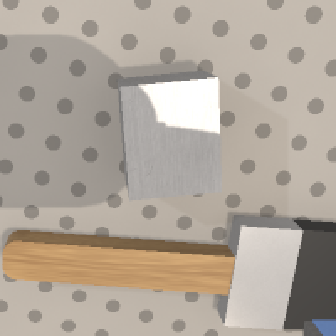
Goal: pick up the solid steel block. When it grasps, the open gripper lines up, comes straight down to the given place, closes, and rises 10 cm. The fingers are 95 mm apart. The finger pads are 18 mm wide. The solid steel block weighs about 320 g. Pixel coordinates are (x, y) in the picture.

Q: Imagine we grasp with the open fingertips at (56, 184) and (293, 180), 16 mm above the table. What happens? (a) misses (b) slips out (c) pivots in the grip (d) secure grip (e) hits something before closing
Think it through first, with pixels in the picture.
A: Way in: clear.
The fingers overlap it by 11 mm from their tips.
Width at the pads: 35 mm
Once gripped, the pads press on it head-on.
Weight: about 320 g
Center of mass: (167, 133), 18 mm horizontally from the middle of where it's gripped
The pads can hold that.
Answer: d
